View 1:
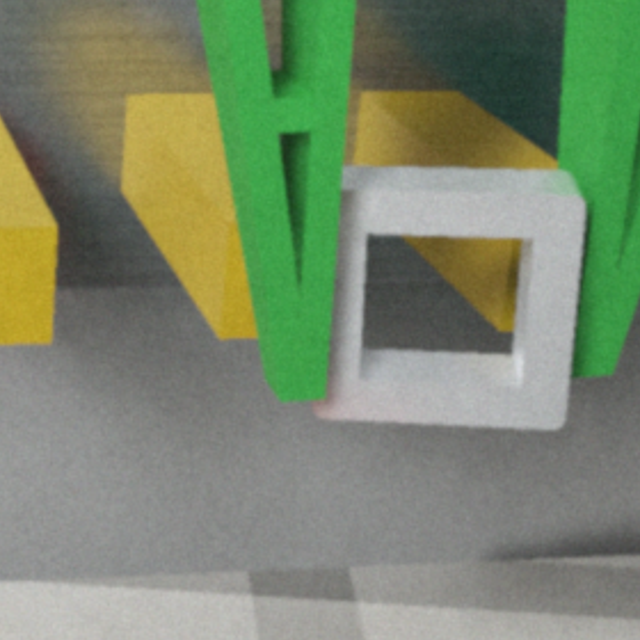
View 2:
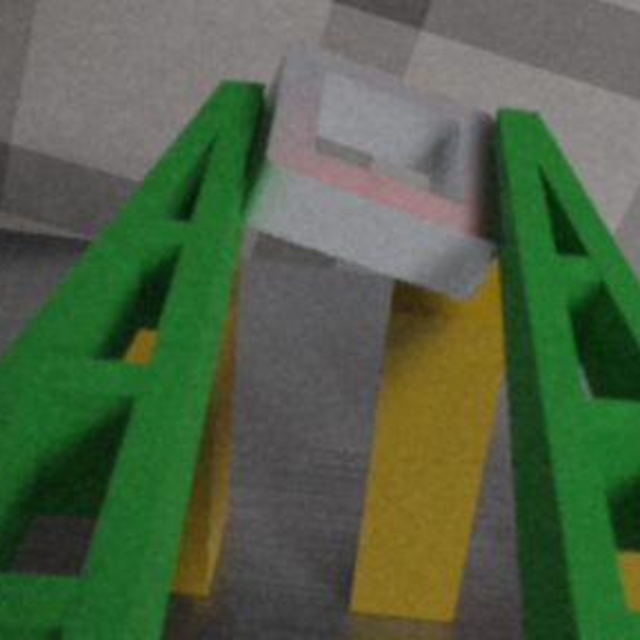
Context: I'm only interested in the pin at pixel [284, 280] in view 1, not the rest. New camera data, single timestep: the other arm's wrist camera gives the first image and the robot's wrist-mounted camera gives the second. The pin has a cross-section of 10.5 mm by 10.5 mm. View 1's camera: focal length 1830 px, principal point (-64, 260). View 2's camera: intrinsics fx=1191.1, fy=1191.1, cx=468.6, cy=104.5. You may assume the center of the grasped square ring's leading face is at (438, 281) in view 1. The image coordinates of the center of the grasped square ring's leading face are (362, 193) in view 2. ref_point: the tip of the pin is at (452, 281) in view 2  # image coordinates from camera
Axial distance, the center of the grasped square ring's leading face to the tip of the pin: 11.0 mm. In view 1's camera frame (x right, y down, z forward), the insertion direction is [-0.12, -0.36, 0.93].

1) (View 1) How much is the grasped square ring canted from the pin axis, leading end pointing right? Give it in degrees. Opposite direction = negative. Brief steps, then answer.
Leading end at (438, 281)
10 mm back along its center line: (447, 330)
If it were straight, that would be at (489, 331)
The difference has a component of 39.1 px left
At about 13.03 px/mm, that's 39.1 / 13.03 = 3.0 mm
Its rear end leans asin(3.0 / 10) = 17° that way, so its leading end points right
=> 17
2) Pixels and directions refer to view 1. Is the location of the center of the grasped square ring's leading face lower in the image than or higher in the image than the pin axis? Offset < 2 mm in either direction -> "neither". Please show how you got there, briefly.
Leading end at (438, 281), pin at (284, 280)
Gap along the axis ≈ 11.0 mm
Pushed straight on, it lands at (390, 233)
Its miss has a component of 42.5 px toward the top of the picture
Scale that way ≈ 11.09 px/mm
Offset = 42.5 / 11.09 = 3.8 mm
=> Higher
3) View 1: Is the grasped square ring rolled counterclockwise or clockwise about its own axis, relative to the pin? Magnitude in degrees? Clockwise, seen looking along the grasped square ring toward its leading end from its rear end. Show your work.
Across its leading end, its midline runs from (316, 277) to (564, 286)
Matched to the pin, that would run from (316, 270) to (563, 292)
So it's rolled about 3° counterclockwise
=> 3° counterclockwise
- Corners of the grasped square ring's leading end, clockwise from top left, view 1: (320, 163), (575, 169), (554, 396), (311, 385)
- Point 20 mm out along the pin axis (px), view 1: (363, 378)
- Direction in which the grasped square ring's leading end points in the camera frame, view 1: [0.19, -0.35, 0.92]
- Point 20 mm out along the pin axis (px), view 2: (485, 88)
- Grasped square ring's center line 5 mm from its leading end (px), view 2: (386, 146)
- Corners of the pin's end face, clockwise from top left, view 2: (398, 239), (510, 253), (511, 327), (390, 312)
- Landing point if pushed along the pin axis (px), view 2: (350, 298)
